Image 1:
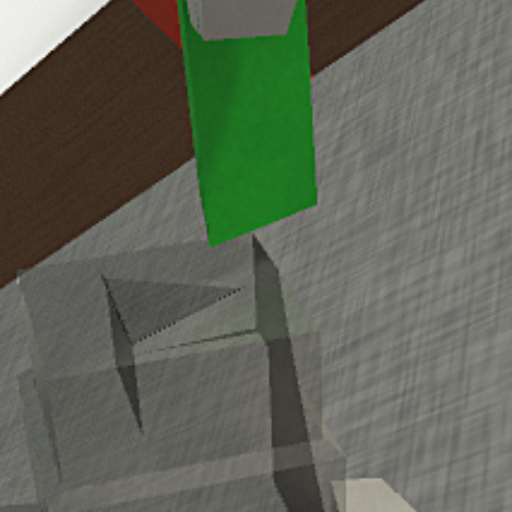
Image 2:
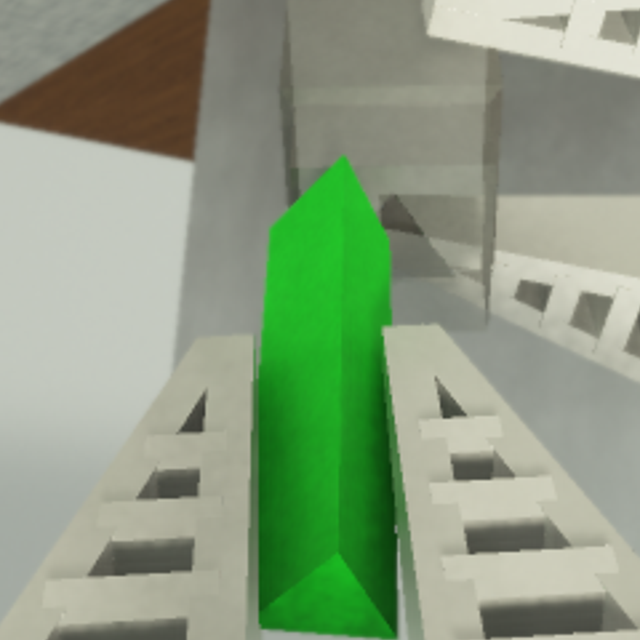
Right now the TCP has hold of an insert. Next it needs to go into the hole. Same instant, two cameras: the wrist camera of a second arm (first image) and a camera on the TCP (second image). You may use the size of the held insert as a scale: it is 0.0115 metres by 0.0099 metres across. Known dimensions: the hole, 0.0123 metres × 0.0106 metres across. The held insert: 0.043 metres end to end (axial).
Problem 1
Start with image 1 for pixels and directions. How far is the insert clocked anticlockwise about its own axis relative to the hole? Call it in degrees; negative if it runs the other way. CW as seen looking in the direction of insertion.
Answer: -9
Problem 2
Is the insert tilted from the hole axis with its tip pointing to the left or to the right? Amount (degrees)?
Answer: 2° right
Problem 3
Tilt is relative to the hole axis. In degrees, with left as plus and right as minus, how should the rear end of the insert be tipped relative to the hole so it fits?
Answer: -2°
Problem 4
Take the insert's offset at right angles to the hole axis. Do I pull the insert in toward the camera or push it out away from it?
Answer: Pull it in toward the camera, 7 mm.
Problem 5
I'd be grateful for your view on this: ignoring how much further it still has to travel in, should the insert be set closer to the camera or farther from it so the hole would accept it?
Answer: closer
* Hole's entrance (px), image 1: (159, 298)
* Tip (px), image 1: (242, 214)
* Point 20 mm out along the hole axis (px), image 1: (138, 61)
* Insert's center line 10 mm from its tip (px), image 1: (231, 103)
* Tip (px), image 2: (334, 208)
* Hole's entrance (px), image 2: (393, 253)
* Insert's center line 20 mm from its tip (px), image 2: (330, 367)
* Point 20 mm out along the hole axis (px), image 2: (397, 400)
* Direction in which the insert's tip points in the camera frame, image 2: [0.01, -0.65, 0.76]
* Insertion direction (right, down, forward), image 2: [0.01, -0.62, 0.78]
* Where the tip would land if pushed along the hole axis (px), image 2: (335, 183)
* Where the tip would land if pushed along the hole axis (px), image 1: (244, 254)
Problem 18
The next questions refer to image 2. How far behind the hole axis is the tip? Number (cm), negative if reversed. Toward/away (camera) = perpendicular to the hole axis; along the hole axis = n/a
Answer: -0.9
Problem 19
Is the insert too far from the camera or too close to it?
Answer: Too close to the camera, by 9 mm.
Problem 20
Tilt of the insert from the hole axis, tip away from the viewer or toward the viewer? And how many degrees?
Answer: 3° toward
